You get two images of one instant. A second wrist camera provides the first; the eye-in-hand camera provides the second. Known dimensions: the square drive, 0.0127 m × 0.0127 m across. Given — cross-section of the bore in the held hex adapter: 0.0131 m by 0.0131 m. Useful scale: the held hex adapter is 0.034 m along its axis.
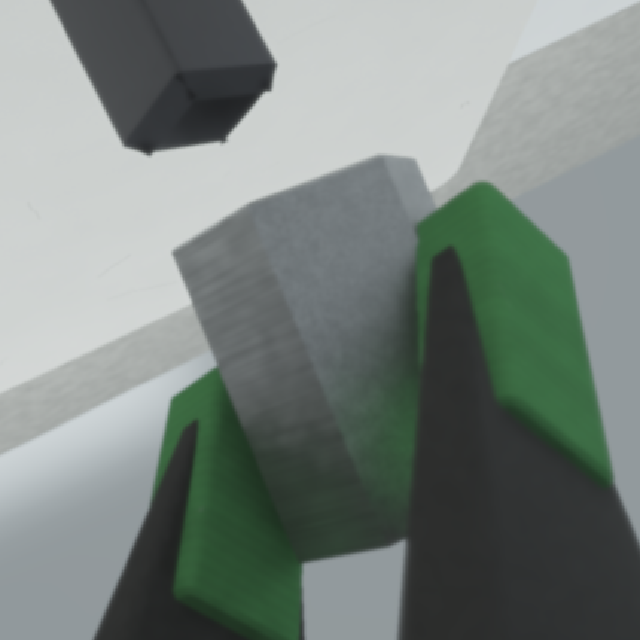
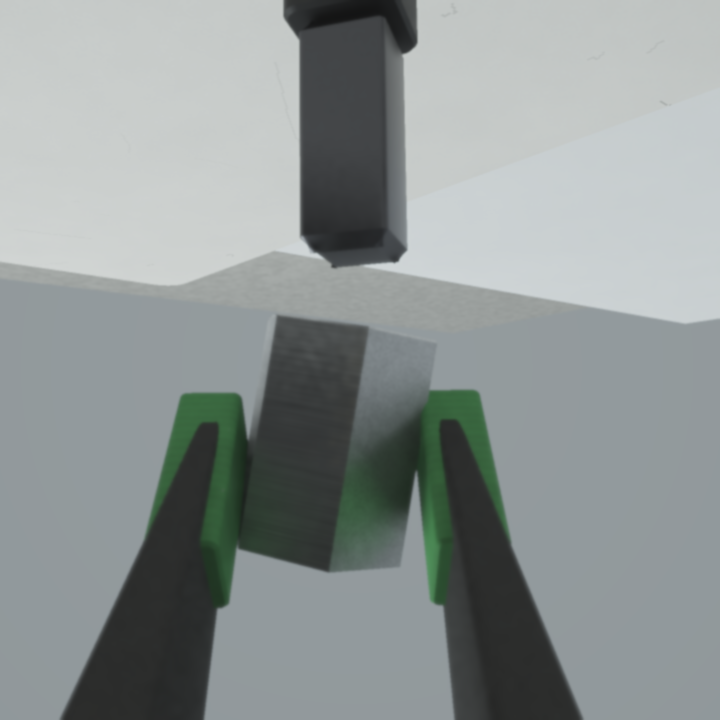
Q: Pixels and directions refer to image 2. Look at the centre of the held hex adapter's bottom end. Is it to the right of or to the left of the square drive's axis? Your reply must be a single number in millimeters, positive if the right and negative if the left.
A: -1.0
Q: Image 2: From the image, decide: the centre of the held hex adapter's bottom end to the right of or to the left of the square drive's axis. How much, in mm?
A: left, 1.0 mm
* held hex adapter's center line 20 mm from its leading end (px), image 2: [328, 456]
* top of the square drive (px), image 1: [209, 122]
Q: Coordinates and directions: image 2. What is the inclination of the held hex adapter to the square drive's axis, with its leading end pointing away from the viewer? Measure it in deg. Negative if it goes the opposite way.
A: -6
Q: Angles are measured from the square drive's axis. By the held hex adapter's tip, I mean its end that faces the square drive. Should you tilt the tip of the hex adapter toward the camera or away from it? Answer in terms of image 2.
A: away
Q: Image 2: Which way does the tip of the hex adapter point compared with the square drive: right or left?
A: Right
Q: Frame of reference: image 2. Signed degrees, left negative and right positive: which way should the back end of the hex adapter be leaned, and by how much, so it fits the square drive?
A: +10°
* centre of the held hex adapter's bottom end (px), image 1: [296, 201]
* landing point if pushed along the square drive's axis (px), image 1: [259, 133]
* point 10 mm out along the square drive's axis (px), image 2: [356, 327]
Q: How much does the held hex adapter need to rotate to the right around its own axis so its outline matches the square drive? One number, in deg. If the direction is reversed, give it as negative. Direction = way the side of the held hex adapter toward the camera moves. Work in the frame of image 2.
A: +1
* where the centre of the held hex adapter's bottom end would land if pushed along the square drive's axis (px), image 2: [349, 274]
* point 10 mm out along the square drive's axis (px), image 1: [255, 208]
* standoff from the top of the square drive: 8.5 mm
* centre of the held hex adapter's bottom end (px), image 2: [349, 328]
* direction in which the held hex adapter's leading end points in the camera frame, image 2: [0.16, -0.99, 0.00]
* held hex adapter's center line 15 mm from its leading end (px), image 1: [351, 334]
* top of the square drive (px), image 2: [355, 258]
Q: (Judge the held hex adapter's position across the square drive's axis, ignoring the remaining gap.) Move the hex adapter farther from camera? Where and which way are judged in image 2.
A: No
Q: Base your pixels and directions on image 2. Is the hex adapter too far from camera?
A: Yes
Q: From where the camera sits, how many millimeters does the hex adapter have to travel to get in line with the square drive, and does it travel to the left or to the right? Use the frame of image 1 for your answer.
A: 3.9 mm, to the left
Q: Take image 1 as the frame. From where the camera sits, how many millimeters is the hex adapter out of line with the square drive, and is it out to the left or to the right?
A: 3.9 mm, to the right
